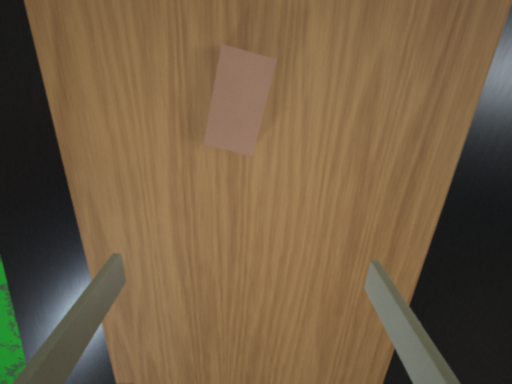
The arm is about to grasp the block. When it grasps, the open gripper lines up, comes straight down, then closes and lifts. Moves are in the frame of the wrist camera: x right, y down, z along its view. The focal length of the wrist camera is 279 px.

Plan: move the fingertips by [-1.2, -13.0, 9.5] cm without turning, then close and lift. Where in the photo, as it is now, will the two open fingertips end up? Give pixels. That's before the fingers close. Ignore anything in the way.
[167, 63] and [302, 69]

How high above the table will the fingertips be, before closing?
0.9 cm

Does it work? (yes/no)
yes

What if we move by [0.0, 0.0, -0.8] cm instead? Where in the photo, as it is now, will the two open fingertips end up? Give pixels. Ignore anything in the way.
[115, 272] and [373, 278]

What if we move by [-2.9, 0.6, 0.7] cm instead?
[67, 275] and [297, 281]
